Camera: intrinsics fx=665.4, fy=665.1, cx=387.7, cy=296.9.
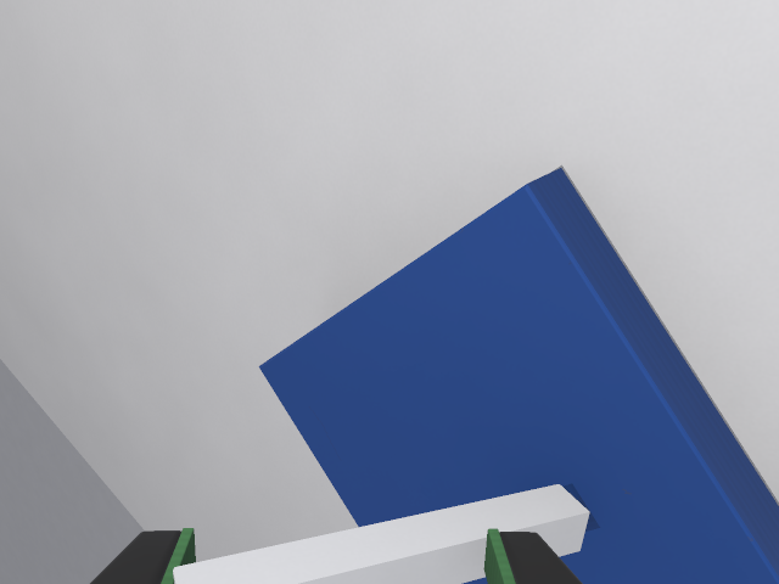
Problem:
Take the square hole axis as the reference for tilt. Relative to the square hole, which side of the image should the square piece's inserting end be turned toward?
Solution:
Left

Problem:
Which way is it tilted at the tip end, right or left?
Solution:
right

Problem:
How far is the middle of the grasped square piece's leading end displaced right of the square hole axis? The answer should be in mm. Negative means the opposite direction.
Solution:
1.3

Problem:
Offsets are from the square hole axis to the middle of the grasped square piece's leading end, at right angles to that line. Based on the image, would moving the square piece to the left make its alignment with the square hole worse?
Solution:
No

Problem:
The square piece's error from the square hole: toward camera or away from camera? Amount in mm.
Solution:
Toward camera, 1.9 mm.

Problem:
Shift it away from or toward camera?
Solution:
Away

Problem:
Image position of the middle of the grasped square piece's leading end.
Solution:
(570, 516)

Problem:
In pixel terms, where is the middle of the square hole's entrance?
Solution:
(564, 512)

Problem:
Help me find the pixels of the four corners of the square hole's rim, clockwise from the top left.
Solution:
(530, 497), (572, 483), (600, 527), (557, 539)

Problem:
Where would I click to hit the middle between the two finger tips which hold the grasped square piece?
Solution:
(342, 548)

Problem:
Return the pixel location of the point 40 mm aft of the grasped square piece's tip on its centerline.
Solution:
(369, 565)

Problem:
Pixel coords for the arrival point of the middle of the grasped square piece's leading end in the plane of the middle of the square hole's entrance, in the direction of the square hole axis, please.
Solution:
(574, 508)

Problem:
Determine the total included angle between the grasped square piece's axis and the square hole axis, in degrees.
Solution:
35°
